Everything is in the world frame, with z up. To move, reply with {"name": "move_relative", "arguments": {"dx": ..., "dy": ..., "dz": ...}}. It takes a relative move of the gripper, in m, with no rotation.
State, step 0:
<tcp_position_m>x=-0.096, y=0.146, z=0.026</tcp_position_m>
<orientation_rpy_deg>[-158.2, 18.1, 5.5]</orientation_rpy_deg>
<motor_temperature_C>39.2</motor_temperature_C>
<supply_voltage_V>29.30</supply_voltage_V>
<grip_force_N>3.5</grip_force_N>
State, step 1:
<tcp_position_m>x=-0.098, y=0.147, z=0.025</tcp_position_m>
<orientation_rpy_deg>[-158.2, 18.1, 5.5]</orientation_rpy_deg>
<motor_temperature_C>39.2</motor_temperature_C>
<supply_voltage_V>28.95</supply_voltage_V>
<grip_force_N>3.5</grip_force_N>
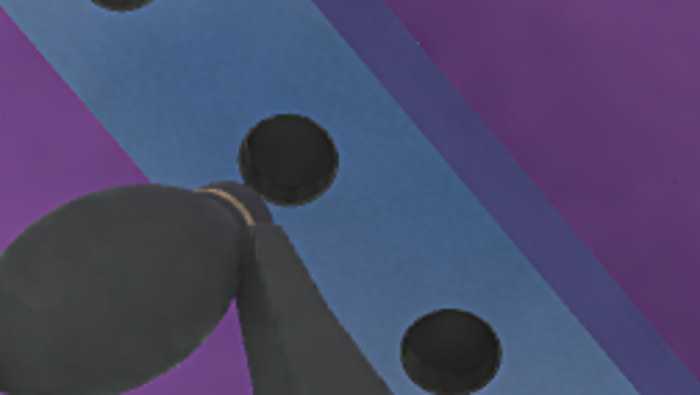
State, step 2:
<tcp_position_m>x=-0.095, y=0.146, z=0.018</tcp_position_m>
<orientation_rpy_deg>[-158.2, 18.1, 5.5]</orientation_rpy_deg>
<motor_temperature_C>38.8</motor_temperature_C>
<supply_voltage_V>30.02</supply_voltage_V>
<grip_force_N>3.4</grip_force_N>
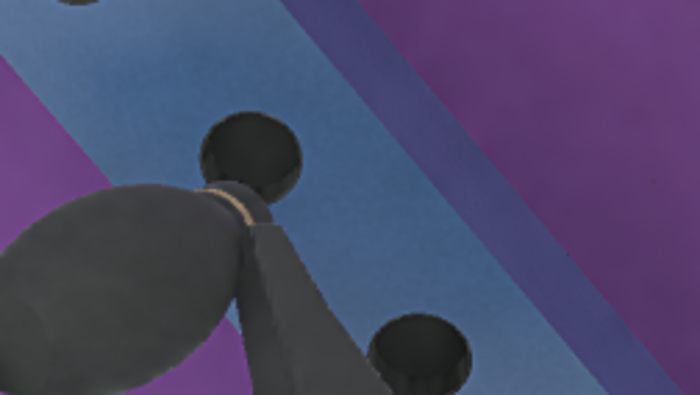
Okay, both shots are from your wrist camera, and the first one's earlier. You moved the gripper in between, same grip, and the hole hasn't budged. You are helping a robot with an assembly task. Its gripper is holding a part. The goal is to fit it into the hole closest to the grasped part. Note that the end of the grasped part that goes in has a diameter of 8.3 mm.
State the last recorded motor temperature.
38.8 C

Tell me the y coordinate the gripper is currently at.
0.146

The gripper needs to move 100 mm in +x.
{"name": "move_relative", "arguments": {"dx": 0.100, "dy": 0.000, "dz": 0.000}}
